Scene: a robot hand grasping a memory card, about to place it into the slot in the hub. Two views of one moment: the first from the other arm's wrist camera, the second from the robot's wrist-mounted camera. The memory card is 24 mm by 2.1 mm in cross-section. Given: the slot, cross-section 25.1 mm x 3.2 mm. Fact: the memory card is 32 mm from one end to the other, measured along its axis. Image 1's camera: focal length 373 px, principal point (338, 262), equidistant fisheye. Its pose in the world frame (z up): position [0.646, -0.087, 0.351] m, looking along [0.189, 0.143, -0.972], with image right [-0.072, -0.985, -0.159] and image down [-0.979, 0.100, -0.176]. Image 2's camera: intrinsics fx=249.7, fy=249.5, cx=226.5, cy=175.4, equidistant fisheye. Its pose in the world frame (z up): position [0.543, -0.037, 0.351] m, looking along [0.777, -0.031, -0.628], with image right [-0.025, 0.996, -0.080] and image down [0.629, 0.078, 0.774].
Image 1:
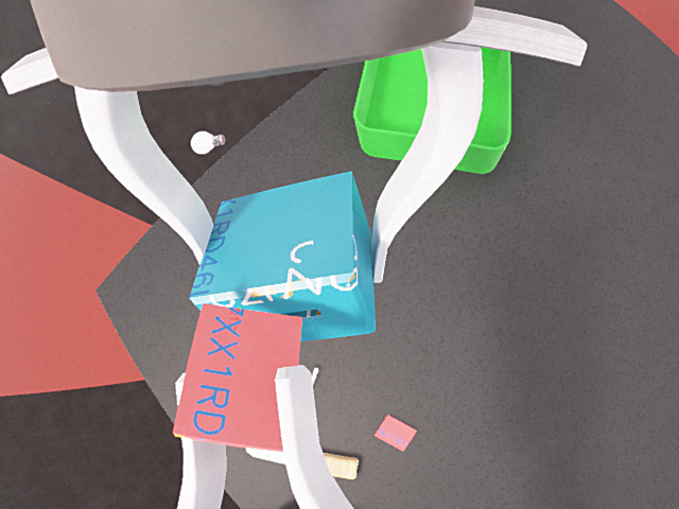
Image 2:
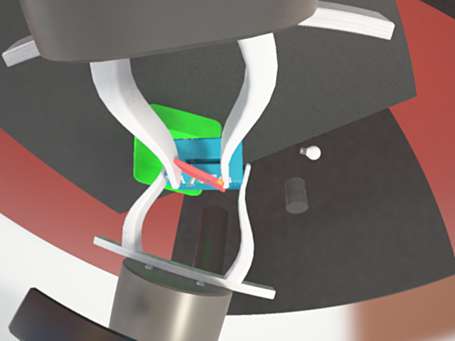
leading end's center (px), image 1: (252, 312)
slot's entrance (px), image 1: (275, 319)
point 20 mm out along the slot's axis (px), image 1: (267, 387)
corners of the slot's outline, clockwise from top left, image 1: (233, 321), (317, 310), (321, 316), (238, 326)
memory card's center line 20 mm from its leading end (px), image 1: (239, 390)
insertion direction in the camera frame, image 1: [0.02, -0.76, 0.65]
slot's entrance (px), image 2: (206, 160)
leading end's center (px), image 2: (205, 181)
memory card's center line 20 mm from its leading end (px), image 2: (201, 175)
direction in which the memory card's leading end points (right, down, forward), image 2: [0.02, 0.15, 0.99]
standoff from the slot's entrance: 6 mm
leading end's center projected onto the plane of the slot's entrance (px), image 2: (206, 182)
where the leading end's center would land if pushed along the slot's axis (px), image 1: (255, 292)
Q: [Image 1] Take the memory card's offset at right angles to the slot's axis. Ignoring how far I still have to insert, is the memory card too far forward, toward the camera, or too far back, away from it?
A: It's too far forward.
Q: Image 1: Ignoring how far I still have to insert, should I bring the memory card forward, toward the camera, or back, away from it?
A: I should bring it back.
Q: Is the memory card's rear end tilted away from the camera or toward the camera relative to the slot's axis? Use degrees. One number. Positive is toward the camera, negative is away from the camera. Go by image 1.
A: 0
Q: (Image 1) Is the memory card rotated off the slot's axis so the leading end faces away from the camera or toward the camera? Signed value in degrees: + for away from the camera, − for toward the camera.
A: 0
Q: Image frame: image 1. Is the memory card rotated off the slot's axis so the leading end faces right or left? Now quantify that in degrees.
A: 0 degrees
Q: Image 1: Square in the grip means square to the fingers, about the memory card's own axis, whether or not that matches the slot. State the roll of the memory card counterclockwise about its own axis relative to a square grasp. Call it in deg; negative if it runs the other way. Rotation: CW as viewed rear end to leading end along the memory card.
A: -26
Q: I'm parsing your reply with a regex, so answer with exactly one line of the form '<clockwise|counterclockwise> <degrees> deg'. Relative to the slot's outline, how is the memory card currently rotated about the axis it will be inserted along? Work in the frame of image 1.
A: clockwise 26 deg
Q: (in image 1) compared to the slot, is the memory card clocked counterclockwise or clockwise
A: clockwise
